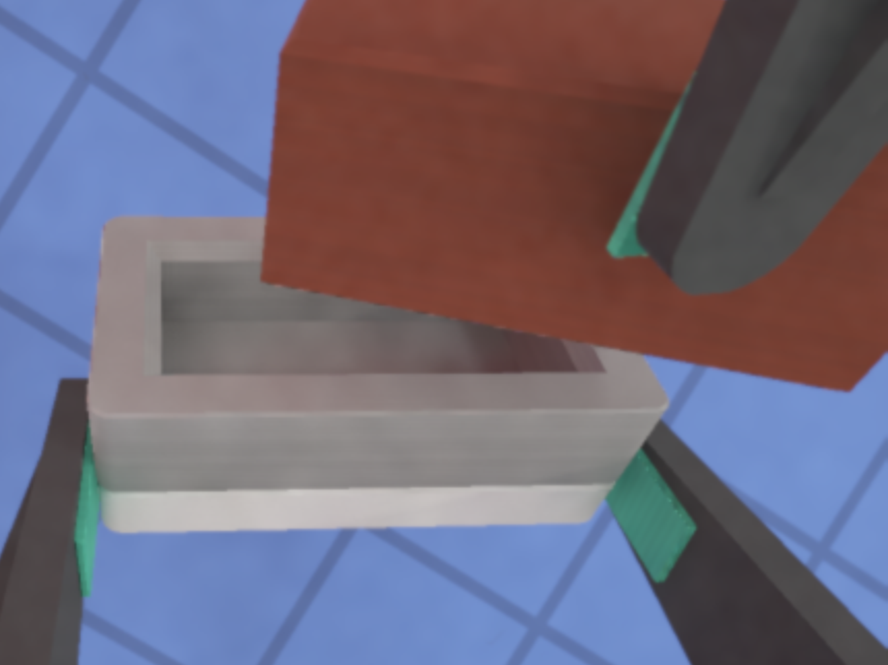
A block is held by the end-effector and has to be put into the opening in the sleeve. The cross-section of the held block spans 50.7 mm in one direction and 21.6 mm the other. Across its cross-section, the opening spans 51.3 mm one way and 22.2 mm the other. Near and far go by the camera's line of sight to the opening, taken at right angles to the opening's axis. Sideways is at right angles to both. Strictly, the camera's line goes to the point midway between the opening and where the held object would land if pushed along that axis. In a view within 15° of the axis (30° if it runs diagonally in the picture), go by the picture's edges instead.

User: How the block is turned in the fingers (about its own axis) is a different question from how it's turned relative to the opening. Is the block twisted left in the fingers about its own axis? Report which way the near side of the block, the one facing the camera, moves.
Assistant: yes
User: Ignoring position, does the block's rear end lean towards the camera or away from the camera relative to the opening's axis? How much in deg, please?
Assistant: towards, 1.0°
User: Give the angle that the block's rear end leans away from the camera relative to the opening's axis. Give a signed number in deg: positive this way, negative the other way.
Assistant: -1.0
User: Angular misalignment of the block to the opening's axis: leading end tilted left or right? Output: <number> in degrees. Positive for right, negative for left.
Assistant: +0.5
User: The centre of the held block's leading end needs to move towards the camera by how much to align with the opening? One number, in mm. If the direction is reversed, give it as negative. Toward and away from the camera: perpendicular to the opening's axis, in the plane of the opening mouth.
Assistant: -10.3
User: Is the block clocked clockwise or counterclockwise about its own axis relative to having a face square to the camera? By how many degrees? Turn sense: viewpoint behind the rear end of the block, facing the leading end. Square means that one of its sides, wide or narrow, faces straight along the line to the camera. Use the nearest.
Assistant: counterclockwise, 13.4°
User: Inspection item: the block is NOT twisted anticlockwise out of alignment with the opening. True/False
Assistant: True
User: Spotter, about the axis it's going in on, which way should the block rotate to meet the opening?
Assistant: Counterclockwise
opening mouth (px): [360, 301]
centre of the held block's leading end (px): [534, 268]
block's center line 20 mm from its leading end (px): [617, 67]
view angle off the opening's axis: 51.5°
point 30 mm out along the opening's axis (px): [413, 70]
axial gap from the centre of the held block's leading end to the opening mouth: 18.0 mm
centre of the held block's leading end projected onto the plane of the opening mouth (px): [481, 393]
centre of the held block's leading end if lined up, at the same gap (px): [389, 177]
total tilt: 1.1°
